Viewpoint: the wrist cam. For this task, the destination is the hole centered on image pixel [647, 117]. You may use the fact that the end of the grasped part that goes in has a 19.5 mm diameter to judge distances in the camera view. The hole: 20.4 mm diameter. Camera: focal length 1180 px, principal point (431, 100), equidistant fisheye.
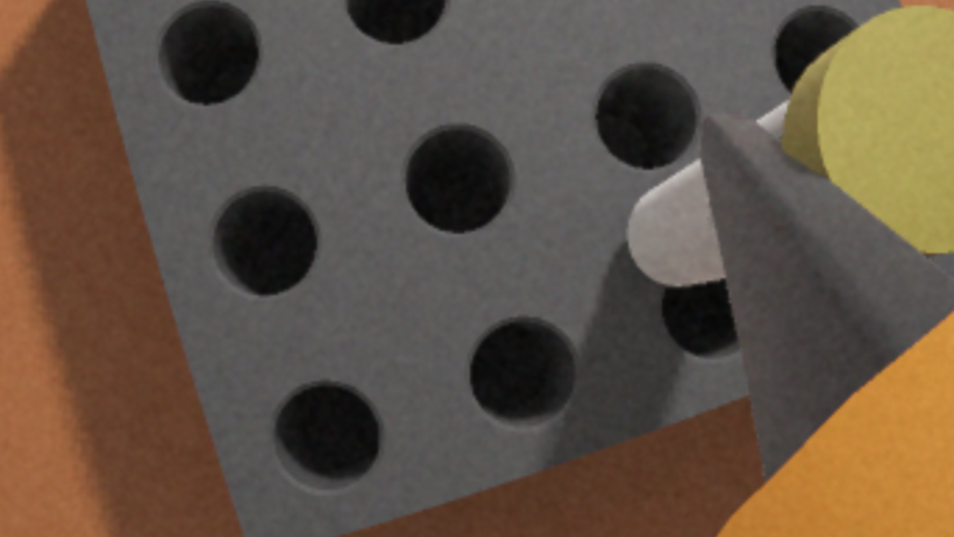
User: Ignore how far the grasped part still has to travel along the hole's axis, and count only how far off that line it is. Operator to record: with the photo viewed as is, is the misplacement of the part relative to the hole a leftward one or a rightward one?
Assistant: Rightward
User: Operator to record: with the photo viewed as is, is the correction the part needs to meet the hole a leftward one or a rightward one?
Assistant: Leftward
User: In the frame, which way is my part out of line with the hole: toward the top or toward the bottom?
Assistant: bottom
